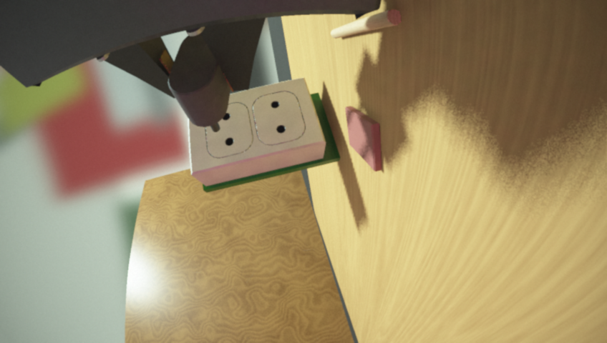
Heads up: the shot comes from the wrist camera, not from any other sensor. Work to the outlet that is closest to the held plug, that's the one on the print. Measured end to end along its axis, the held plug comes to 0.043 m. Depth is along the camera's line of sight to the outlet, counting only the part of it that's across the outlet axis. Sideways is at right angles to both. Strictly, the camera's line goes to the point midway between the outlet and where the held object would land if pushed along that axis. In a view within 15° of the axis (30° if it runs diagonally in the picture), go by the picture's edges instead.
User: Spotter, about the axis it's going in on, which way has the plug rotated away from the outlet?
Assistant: Clockwise

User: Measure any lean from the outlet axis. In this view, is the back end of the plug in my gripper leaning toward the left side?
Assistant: No

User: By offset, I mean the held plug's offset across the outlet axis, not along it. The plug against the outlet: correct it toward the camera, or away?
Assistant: away

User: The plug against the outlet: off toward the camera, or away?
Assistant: toward the camera

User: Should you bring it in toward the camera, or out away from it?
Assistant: Out away from it
